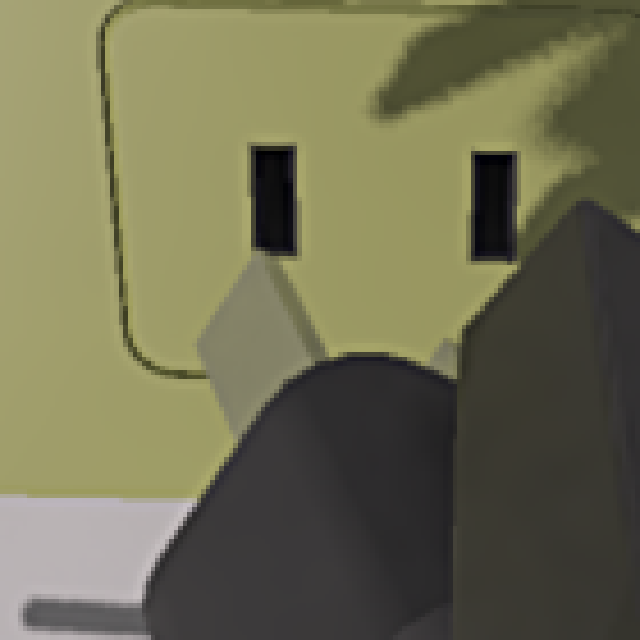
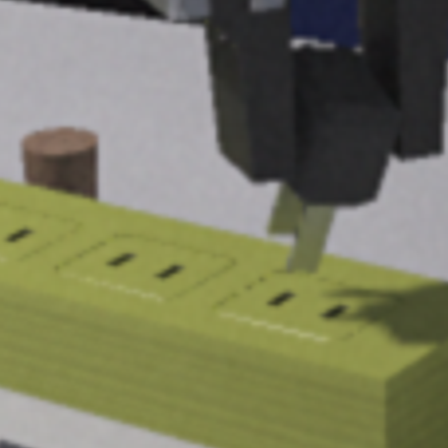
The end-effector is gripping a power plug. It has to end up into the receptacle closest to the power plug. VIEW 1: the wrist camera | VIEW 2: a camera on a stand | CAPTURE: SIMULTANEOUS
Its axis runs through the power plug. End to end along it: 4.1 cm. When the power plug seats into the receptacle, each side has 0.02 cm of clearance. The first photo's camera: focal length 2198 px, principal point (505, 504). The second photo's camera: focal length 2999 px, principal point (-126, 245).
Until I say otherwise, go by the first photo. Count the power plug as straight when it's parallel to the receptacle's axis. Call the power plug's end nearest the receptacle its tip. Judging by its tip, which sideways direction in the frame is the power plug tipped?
Left
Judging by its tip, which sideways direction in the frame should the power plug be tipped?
Right
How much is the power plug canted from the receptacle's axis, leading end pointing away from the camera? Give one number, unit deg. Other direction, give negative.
2.7
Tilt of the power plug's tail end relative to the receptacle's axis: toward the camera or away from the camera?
toward
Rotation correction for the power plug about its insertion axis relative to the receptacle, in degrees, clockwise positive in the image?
-35.2
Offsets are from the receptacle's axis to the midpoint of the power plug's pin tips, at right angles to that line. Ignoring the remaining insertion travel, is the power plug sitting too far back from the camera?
Yes.
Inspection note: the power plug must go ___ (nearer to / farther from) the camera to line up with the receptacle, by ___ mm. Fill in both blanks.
Nearer to, 2 mm
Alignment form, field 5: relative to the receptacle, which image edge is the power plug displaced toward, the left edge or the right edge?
Left edge
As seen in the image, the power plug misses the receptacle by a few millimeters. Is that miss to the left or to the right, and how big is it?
To the left, 2 mm
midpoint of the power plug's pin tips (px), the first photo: (331, 342)
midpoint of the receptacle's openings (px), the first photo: (384, 205)
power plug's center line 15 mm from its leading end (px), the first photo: (413, 502)
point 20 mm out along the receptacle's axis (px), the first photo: (368, 407)
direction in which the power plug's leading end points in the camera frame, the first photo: [-0.33, -0.58, 0.74]
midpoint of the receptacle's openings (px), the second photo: (307, 305)
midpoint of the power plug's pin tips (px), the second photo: (290, 252)
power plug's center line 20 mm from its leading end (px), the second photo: (316, 167)
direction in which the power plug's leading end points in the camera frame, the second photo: [-0.18, 0.82, 0.54]
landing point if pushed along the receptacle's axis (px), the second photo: (292, 306)
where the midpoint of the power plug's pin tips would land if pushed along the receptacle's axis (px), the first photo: (343, 232)
